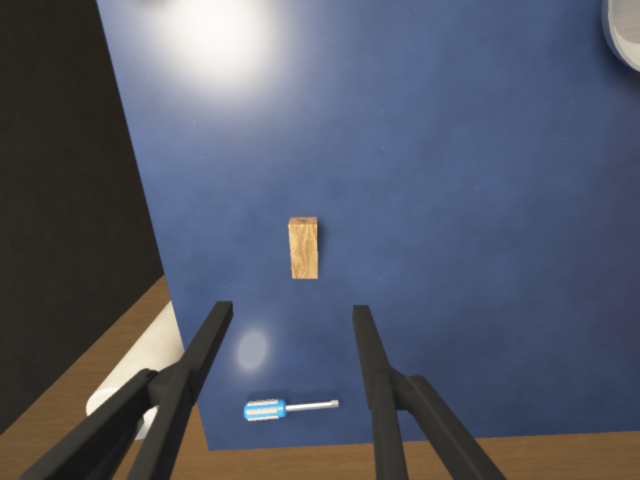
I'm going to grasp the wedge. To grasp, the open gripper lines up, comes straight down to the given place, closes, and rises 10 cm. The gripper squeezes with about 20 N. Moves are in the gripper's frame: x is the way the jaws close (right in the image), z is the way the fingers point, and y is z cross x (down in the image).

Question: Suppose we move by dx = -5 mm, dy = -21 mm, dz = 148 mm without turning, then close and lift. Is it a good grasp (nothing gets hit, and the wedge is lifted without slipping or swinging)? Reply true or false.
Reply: false
